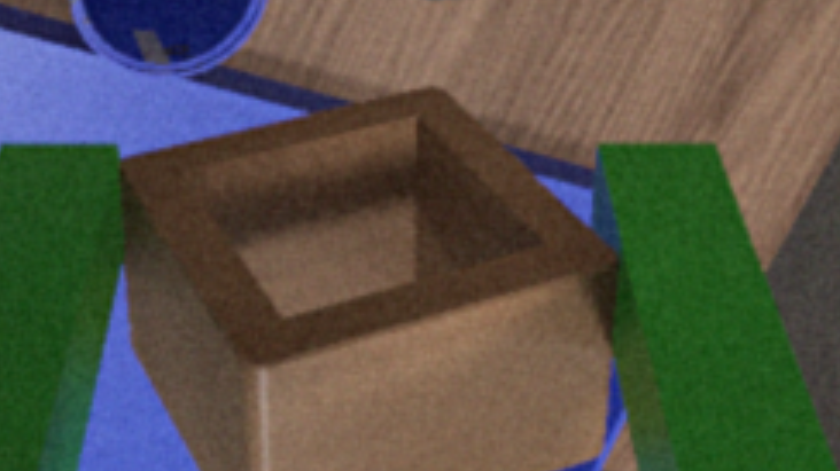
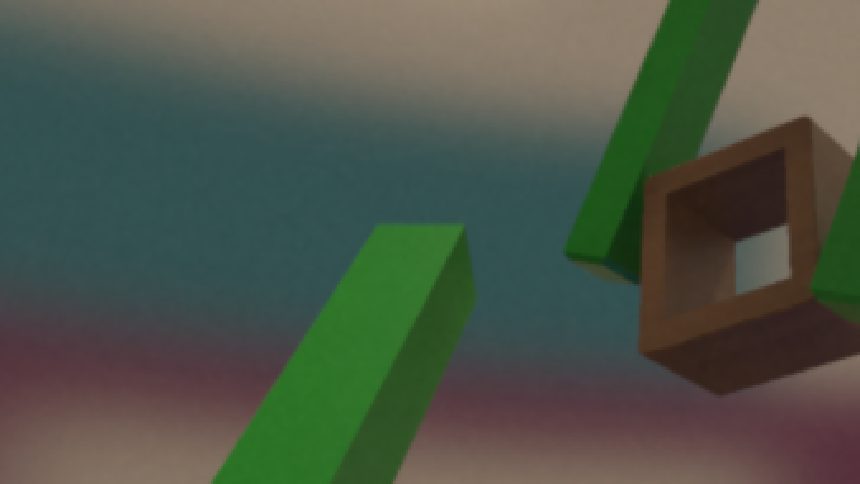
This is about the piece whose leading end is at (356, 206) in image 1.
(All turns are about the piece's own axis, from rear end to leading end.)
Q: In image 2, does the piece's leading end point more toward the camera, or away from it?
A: Toward
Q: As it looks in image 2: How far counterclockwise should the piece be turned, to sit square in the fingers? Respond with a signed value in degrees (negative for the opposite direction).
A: -25
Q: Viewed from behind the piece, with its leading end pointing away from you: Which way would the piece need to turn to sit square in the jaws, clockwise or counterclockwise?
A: Counterclockwise
